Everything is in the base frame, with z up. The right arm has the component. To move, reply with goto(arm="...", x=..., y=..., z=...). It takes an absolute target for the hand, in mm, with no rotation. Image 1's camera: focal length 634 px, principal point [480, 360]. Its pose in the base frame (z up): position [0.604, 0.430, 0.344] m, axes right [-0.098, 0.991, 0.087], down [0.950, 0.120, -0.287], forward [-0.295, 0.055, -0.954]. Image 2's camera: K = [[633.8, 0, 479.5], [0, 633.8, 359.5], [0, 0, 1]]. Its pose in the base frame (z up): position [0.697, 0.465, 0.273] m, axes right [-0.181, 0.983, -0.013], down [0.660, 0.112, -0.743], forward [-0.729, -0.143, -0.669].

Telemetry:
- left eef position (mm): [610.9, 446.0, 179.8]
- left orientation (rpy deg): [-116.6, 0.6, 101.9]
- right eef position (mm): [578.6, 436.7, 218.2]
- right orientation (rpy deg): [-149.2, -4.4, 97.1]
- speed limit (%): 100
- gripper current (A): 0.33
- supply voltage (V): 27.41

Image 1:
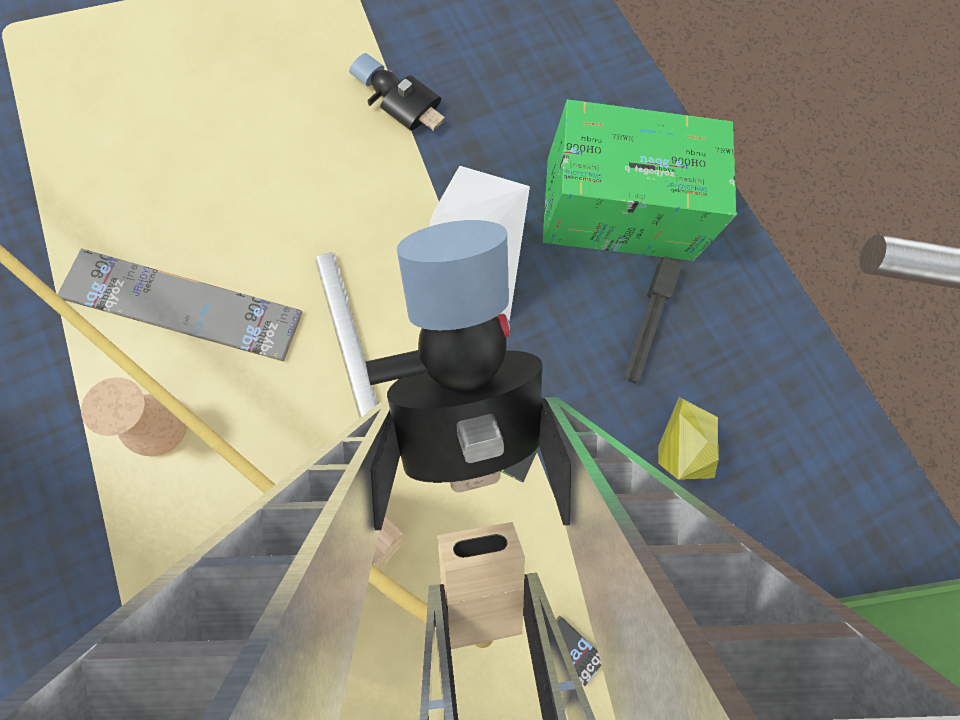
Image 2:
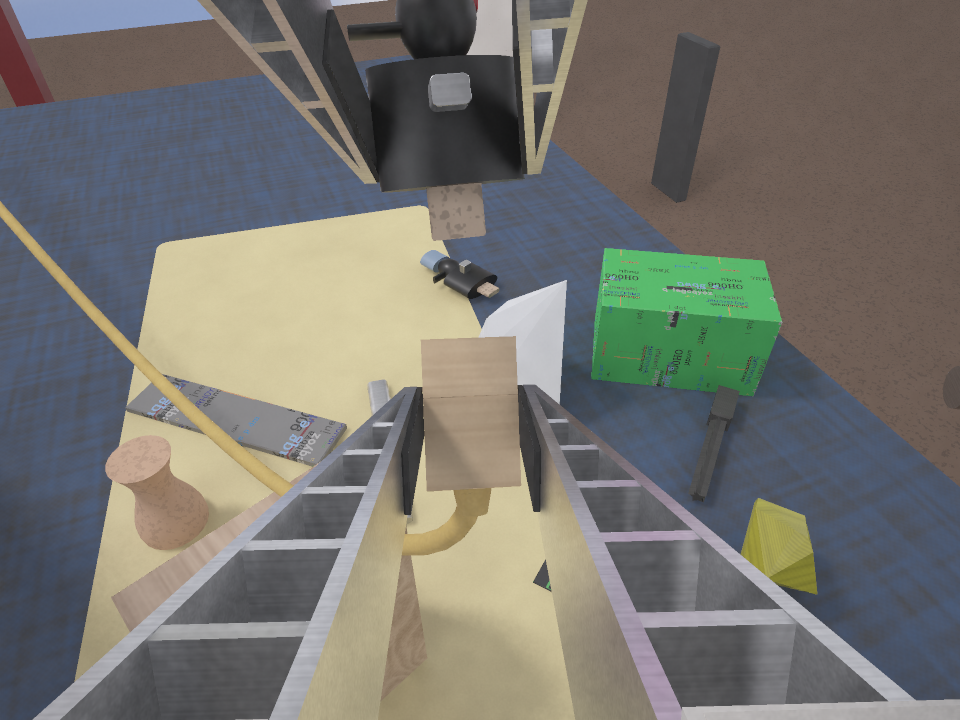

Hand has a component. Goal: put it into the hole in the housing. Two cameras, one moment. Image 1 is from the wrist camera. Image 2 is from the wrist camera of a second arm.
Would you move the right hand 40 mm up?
goto(arm="right", x=578.6, y=436.7, z=258.2)
